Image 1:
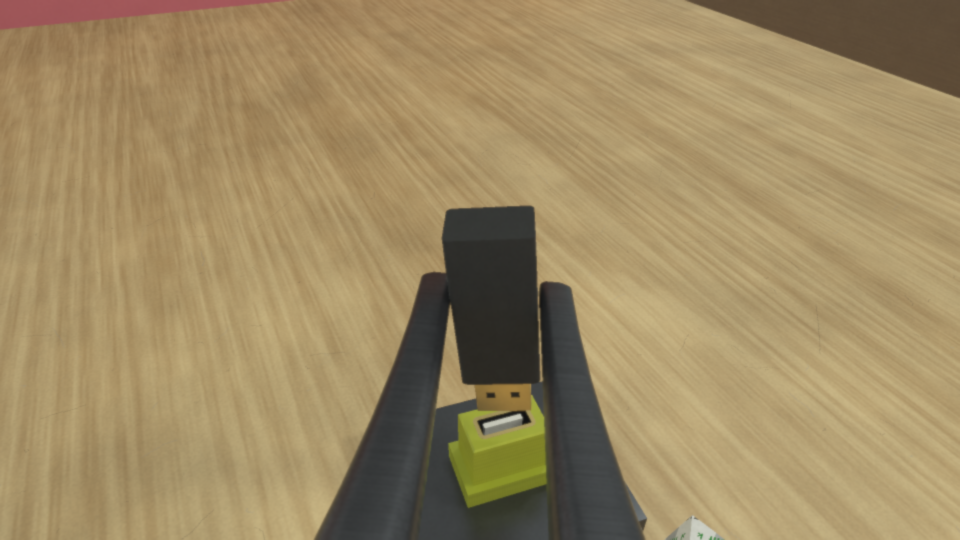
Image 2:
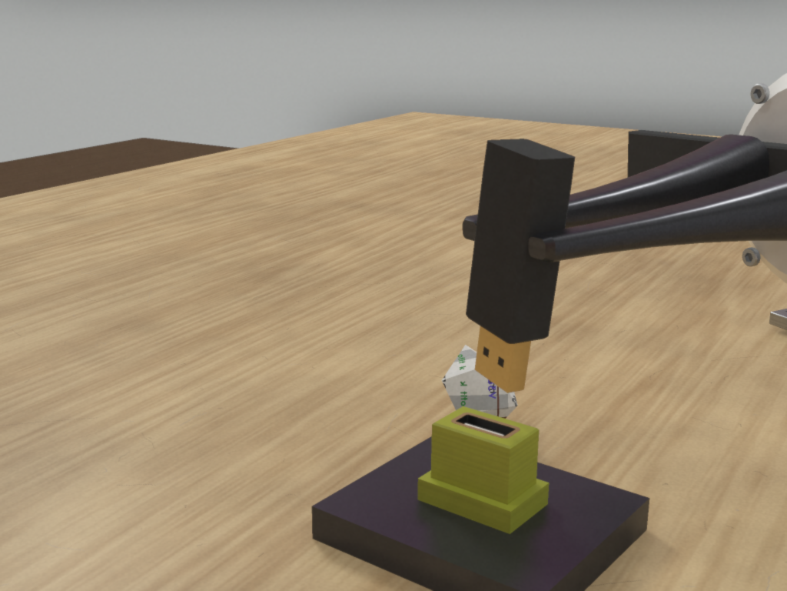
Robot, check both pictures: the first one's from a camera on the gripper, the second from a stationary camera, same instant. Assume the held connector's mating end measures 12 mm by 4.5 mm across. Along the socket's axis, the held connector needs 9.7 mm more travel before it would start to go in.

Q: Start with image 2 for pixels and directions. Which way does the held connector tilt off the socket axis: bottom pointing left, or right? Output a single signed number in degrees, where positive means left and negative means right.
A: +4.9
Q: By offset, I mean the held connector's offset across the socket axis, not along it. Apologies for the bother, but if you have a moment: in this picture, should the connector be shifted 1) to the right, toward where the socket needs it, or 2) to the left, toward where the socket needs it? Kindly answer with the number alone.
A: 2
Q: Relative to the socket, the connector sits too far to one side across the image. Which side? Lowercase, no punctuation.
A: right
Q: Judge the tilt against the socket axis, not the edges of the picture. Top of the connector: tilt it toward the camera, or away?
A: Away
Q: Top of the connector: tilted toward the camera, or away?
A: Toward
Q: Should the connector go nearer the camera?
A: Yes
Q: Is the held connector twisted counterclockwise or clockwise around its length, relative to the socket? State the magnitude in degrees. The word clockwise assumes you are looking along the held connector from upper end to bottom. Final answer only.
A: Clockwise, 22.0°
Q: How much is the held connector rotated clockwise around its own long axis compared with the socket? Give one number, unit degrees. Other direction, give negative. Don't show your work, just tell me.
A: +22.0
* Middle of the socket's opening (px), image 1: [504, 421]
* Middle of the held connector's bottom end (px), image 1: [504, 403]
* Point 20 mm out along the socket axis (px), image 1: [507, 361]
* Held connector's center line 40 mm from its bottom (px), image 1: [492, 264]
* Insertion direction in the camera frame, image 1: [-0.01, 0.80, 0.60]
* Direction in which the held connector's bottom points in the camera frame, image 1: [0.08, 0.78, 0.63]
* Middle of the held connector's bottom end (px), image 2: [498, 380]
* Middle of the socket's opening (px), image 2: [485, 425]
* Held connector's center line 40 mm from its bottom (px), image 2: [524, 195]
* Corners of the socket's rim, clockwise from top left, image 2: [454, 421], [467, 414], [516, 429], [504, 436]
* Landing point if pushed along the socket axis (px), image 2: [497, 422]
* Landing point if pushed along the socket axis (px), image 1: [503, 431]
